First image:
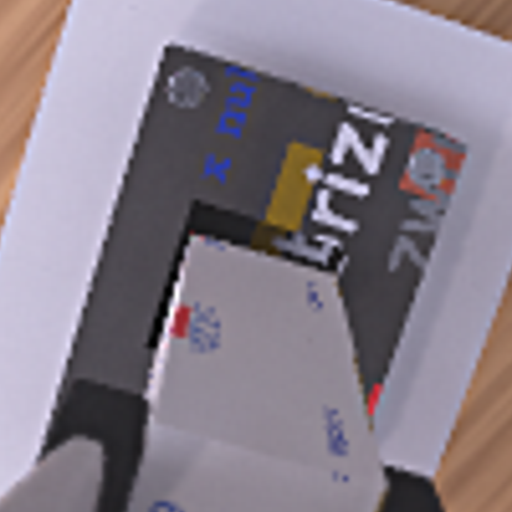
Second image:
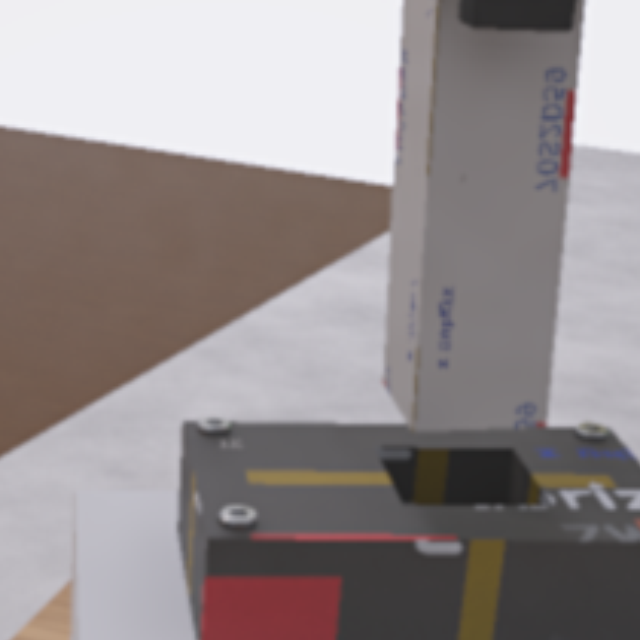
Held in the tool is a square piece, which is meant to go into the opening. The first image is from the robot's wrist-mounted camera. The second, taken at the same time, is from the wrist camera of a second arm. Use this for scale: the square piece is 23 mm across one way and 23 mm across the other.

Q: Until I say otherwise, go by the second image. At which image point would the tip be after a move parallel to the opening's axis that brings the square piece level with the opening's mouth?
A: (453, 475)

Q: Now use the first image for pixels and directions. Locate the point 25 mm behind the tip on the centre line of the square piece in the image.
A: (241, 372)

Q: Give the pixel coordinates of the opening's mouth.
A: (244, 298)

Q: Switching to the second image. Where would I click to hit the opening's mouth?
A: (460, 475)

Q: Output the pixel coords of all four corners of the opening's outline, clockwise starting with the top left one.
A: (373, 446), (513, 448), (554, 506), (402, 505)

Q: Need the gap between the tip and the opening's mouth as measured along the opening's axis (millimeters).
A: 13

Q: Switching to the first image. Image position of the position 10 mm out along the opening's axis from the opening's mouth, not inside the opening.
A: (244, 311)

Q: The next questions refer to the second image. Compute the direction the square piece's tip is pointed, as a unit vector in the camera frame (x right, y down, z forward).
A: [-0.01, 0.92, 0.39]

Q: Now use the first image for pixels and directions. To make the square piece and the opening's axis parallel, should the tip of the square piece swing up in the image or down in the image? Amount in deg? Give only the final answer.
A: 2.8° down

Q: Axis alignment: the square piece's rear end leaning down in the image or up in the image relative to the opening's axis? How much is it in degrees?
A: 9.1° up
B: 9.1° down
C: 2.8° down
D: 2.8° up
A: C

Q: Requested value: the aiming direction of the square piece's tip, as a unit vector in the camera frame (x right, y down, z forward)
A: [0.00, -0.29, 0.96]

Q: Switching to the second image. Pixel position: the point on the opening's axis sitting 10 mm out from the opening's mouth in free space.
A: (466, 422)

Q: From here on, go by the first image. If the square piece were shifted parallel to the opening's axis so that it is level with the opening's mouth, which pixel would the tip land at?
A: (243, 305)

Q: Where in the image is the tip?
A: (242, 323)

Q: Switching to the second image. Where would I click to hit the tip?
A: (462, 404)

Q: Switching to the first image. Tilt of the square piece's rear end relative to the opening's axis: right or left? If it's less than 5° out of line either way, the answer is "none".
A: none

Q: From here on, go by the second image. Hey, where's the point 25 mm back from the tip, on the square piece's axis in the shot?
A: (472, 264)

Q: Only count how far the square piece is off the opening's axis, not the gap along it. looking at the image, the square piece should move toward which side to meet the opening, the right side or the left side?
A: the right side
